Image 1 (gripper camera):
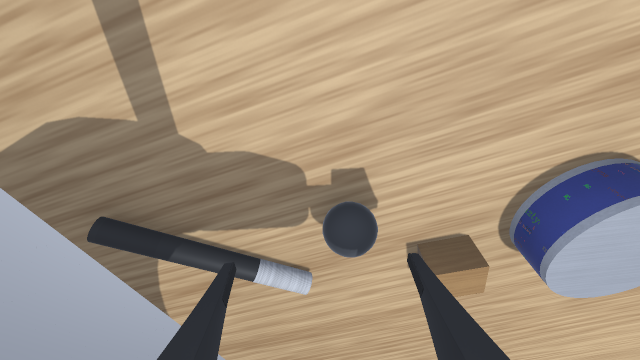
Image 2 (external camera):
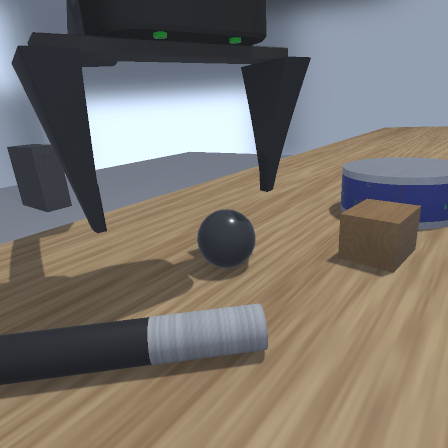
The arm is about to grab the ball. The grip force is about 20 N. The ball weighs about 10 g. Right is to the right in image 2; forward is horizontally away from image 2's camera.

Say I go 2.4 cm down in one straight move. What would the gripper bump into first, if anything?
Nothing
